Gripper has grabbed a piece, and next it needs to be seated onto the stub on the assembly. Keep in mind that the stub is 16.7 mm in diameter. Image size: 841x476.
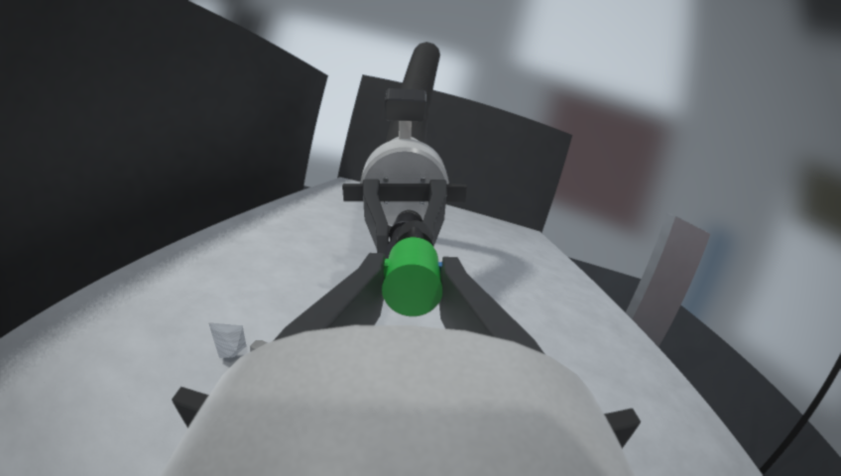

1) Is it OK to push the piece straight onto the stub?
No. Tilt the piece's rear end 5° left, pivoting on its leading end. Move the piece 7.1 mm left and 18.3 mm away from the camera. Then push it straight on.
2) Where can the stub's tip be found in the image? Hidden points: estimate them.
(397, 252)
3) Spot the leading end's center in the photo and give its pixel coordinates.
(414, 237)
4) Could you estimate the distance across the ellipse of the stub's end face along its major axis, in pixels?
25
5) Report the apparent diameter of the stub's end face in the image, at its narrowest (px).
23
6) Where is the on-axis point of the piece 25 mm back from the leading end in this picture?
(414, 252)
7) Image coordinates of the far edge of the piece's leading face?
(409, 252)
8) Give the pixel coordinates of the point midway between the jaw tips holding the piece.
(412, 278)
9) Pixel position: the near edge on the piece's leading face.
(420, 221)
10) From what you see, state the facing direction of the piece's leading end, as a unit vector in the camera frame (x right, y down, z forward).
[0.00, -0.34, 0.94]
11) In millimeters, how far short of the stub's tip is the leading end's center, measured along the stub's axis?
11.1 mm
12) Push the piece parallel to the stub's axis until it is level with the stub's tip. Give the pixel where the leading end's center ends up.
(416, 231)
